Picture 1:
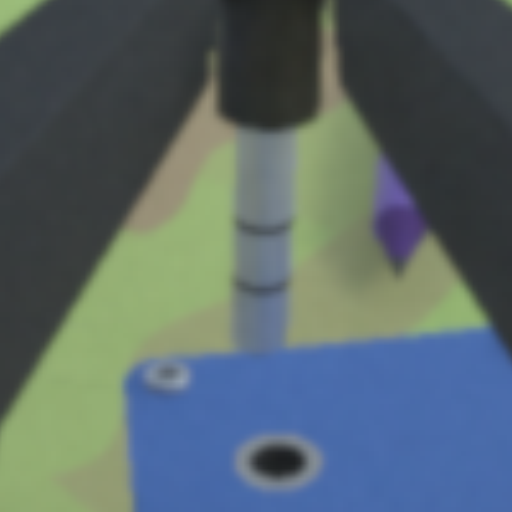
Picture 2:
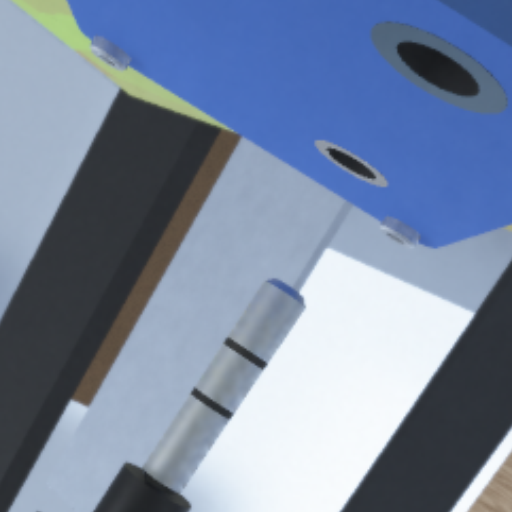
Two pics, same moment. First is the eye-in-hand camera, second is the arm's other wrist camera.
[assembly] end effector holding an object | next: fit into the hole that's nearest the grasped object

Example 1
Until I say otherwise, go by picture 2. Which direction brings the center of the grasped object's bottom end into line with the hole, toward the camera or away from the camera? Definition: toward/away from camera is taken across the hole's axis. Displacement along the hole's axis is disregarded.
Toward

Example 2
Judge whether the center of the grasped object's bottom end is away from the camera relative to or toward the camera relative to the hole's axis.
Away
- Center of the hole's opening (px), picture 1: [278, 461]
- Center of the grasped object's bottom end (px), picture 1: [258, 344]
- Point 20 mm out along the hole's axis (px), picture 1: [277, 323]
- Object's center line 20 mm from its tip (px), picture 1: [264, 191]
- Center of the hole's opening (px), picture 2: [351, 163]
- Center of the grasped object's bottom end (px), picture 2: [289, 287]
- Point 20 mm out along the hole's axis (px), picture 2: [258, 316]
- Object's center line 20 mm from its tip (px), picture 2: [199, 422]
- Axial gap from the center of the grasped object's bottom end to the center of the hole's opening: 15.0 mm
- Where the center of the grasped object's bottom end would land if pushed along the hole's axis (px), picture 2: [358, 174]
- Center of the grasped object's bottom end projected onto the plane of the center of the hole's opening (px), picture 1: [260, 445]

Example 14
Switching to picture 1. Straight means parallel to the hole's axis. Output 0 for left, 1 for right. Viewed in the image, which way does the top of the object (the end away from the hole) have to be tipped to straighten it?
0

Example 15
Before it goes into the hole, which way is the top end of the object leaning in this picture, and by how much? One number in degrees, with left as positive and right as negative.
-2°

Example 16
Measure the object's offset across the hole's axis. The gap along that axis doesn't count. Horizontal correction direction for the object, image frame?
right

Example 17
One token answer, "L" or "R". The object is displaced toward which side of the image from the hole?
L
